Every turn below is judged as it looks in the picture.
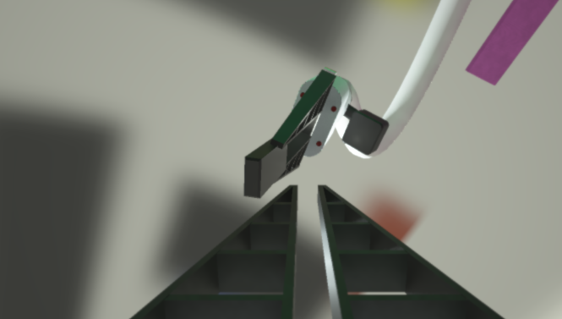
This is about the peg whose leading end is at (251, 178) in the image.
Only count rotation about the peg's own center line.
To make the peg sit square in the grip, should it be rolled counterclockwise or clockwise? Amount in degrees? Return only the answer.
18° clockwise
